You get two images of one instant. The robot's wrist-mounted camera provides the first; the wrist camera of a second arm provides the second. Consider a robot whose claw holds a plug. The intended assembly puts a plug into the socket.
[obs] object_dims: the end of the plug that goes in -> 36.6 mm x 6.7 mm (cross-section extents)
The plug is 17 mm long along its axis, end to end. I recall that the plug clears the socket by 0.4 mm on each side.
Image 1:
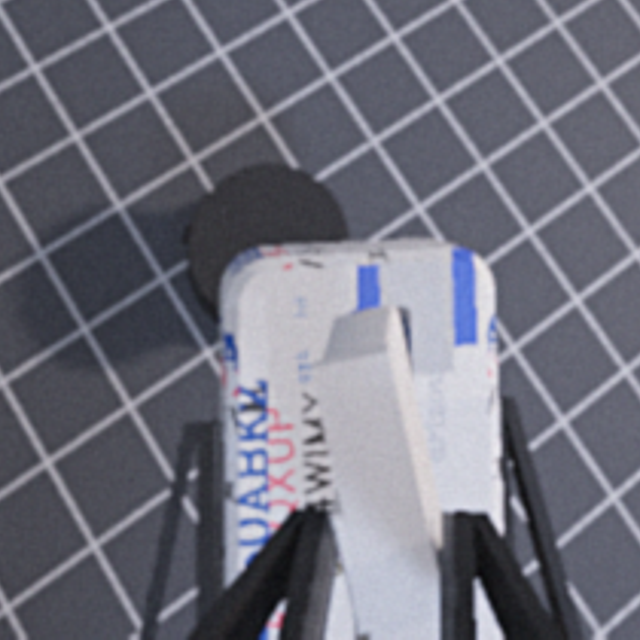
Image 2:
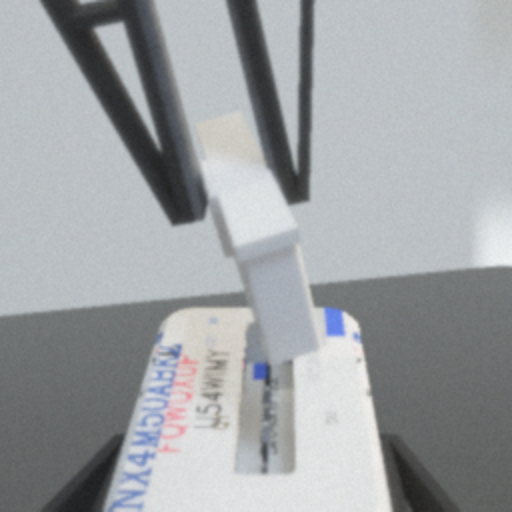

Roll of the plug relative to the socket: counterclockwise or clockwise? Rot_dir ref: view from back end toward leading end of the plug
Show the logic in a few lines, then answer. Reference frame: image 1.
Across its leading end, its midline runs from (370, 488) to (434, 474)
Matched to the socket, that would run from (369, 482) to (434, 481)
So it's rolled about 12° counterclockwise
Answer: counterclockwise

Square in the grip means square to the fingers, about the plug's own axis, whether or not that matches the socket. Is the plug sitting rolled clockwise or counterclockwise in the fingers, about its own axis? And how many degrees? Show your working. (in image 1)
Across its leading end, its midline runs from (370, 488) to (434, 474)
Square in the fingers, that would run from (369, 481) to (434, 482)
So it's rolled about 14° counterclockwise
Answer: counterclockwise, 14 deg

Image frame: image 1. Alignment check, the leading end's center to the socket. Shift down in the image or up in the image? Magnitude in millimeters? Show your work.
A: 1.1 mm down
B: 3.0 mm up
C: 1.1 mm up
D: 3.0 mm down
Leading end at (402, 481), socket at (382, 478)
Gap along the axis ≈ 14.1 mm
Pushed straight in, it lands at (380, 450)
Its miss has a component of 27.9 px up in the image
Scale that way ≈ 9.32 px/mm
Offset = 27.9 / 9.32 = 3.0 mm
Answer: D

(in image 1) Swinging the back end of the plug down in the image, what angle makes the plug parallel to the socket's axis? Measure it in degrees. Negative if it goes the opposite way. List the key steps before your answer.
Leading end at (402, 481)
10 mm back along its center line: (398, 528)
If it were straight, that would be at (420, 508)
The difference has a component of 20.0 px down in the image
At about 11.12 px/mm, that's 20.0 / 11.12 = 1.8 mm
Its back end leans asin(1.8 / 10) = 10° that way, so its leading end points up in the image
Answer: -10
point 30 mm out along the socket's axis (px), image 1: (435, 560)
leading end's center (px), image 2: (266, 277)
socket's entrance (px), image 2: (267, 386)
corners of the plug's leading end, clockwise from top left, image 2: (222, 223), (263, 210), (323, 350), (269, 368)
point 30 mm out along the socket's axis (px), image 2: (266, 171)
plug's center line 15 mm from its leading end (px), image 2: (241, 181)
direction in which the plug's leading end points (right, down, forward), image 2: [0.21, 0.93, 0.30]
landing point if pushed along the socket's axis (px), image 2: (266, 374)

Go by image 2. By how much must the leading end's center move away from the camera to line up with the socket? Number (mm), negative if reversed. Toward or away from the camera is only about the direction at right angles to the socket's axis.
-3.0

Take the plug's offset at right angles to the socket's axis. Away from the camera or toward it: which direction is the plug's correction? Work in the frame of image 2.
Toward the camera.
